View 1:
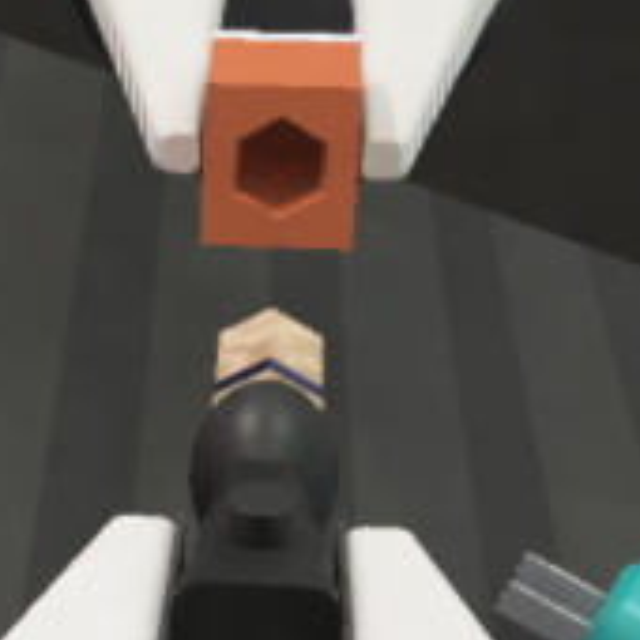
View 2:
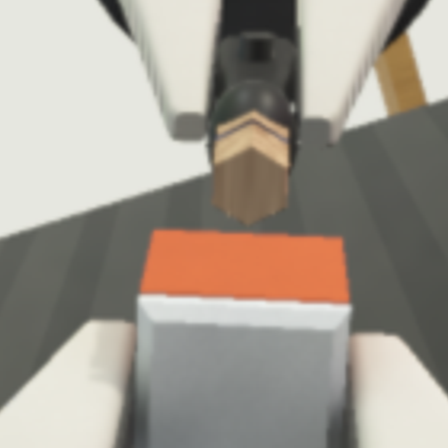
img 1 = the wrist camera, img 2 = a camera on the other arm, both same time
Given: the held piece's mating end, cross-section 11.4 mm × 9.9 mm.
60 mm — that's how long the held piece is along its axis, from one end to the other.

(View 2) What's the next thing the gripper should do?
It's lined up and straight, so push it straight in.
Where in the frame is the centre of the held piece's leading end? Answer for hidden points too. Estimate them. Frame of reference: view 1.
(269, 359)
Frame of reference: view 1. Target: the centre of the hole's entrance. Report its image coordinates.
(279, 167)
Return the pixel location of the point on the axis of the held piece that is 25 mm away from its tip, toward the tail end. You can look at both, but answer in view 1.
(263, 473)
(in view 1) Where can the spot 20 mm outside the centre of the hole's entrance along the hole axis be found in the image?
(276, 225)
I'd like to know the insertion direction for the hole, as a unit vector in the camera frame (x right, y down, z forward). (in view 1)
[0.11, -0.49, 0.87]
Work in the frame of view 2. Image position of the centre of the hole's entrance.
(242, 330)
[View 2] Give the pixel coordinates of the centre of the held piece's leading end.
(249, 186)
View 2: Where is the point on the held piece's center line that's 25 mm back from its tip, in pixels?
(252, 141)
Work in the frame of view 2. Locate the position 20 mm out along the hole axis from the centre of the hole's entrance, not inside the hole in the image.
(245, 271)
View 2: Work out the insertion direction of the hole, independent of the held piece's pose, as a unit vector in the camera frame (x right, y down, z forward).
[-0.09, 0.34, -0.94]
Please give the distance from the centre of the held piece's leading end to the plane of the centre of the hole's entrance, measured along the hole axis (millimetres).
57.7
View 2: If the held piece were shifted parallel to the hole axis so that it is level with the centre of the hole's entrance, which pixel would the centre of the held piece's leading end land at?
(242, 330)
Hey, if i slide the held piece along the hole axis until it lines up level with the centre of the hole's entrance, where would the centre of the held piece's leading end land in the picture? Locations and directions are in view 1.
(279, 167)
